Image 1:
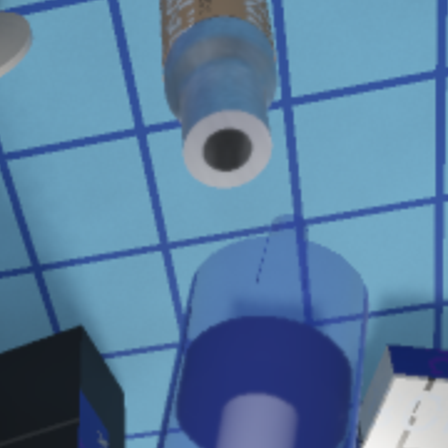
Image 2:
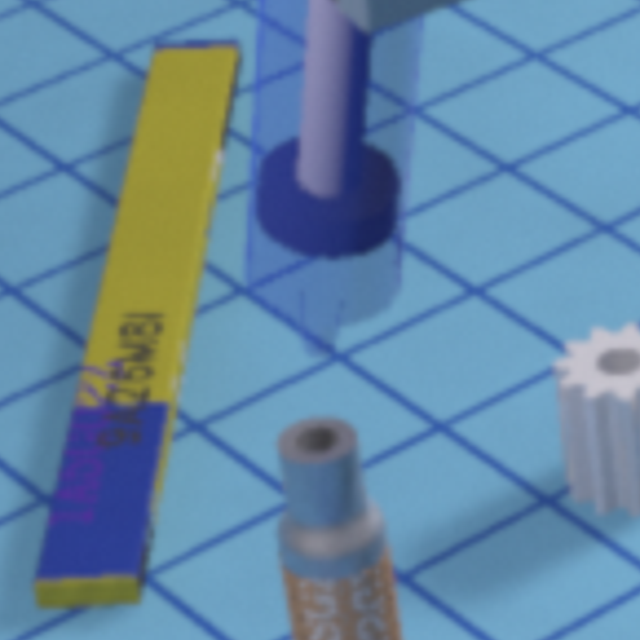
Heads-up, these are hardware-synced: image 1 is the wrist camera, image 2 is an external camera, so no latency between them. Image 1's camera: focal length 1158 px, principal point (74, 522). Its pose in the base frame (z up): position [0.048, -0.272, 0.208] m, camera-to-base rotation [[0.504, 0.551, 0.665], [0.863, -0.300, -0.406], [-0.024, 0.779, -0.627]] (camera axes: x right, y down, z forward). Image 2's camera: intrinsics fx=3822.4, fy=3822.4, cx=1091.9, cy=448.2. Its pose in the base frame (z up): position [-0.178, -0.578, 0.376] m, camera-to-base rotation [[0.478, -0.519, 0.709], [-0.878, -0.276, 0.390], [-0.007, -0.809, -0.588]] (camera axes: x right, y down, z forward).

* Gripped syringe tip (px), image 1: (289, 228)
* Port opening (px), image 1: (227, 150)
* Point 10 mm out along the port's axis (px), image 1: (232, 202)
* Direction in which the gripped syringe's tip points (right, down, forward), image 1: [0.20, -0.83, 0.52]
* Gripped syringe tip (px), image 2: (318, 346)
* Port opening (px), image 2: (317, 439)
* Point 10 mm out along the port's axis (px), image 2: (307, 376)
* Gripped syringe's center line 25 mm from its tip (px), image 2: (328, 195)
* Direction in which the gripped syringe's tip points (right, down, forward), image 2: [-0.18, 0.73, 0.65]
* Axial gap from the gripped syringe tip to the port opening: 0.90 cm
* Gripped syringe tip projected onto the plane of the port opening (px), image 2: (326, 403)
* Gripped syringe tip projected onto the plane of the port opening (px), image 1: (282, 181)
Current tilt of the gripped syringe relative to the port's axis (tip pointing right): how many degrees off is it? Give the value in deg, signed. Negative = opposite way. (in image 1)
+12
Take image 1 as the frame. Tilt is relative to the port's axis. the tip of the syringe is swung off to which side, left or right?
right
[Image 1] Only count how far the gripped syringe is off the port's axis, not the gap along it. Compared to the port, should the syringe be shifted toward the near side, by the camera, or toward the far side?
Toward the near side, 5.6 mm.
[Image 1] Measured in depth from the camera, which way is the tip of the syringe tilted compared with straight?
Toward the camera
